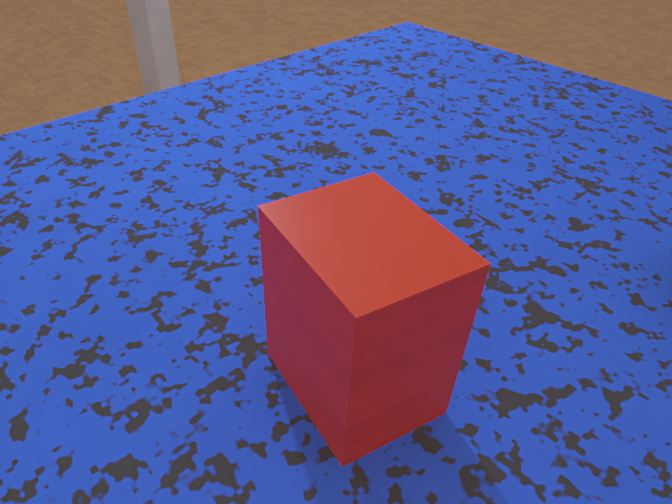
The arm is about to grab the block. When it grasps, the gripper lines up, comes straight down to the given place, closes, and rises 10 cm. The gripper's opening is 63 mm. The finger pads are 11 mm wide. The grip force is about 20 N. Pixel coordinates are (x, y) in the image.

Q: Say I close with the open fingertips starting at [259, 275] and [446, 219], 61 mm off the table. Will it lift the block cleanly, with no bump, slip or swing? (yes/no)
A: yes
